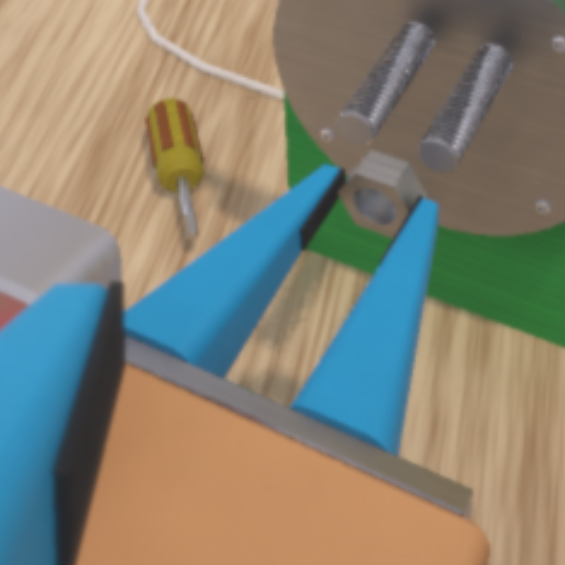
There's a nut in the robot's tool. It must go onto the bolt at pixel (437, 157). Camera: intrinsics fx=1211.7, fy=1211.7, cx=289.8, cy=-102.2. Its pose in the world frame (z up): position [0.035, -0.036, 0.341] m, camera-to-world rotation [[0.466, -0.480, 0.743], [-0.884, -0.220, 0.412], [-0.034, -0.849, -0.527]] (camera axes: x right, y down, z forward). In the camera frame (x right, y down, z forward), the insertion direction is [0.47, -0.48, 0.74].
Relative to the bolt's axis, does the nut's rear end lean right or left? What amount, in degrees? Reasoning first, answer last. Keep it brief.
Leading end at (389,181)
10 mm back along its center line: (374,205)
If it were straight, that would be at (374,205)
The difference has a component of 0.0 px left
At about 3.79 px/mm, that's 0.0 / 3.79 = 0.0 mm
Its rear end leans asin(0.0 / 10) = 0° that way
So: 0 degrees

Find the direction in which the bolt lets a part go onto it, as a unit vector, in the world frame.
[1.00, 0.00, 0.00]

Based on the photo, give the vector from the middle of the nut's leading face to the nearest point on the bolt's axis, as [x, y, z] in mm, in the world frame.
[0.0, -10.6, 6.8]

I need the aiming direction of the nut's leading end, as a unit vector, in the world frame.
[1.00, 0.00, 0.00]

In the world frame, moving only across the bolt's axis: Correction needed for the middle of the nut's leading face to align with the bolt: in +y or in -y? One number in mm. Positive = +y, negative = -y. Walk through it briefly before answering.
Move right ≈ 7.5 mm, along [0.00, -0.93, -0.35]
Move away from the camera ≈ -10.1 mm, along [0.00, 0.35, -0.93]
y: 7.5 × -0.93 + -10.1 × 0.35 = -10.5 mm
So: -10.5

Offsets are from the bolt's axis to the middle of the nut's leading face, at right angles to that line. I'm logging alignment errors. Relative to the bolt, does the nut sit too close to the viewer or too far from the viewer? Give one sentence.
It sits too far from the viewer.

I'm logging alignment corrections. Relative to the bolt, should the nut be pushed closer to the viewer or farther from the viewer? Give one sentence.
It should be pushed closer to the viewer.

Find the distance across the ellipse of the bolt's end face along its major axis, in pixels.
43

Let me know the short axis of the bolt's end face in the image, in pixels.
29

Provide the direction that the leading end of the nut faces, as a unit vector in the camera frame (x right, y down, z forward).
[0.47, -0.48, 0.74]

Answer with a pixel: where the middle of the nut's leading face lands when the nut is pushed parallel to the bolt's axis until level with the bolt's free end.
(401,163)
